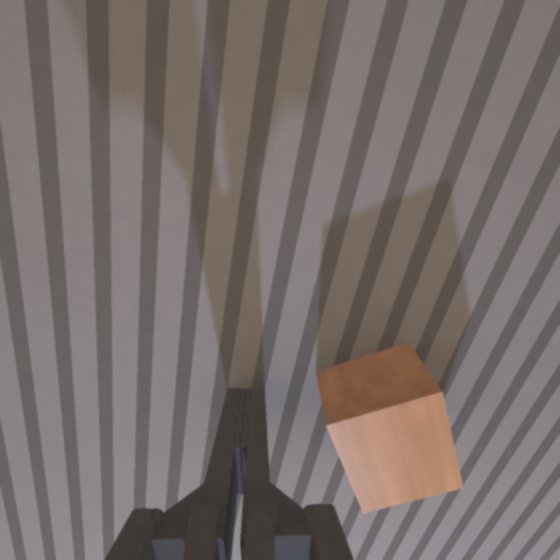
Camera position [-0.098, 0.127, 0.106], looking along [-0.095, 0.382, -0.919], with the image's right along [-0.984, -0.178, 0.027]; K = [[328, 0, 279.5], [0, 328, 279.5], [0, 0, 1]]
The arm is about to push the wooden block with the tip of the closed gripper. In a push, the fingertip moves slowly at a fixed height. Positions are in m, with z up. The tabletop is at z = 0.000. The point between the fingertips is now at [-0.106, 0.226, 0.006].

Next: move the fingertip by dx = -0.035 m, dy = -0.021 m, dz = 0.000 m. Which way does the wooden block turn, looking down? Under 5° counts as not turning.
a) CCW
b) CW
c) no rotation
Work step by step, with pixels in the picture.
The push goes from [247, 410] to [344, 379].
In the picture, it goes mostly right.
The center of mass is at [386, 427]. Projected to the push's height, it's at [380, 413].
The push's line passes above the center of mass.
Pushing right, above the center of mass, turns it clockwise.
Answer: b

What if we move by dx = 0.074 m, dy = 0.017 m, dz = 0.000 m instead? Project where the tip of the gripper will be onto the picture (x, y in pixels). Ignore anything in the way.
[55, 421]

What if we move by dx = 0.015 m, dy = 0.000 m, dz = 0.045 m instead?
[180, 530]
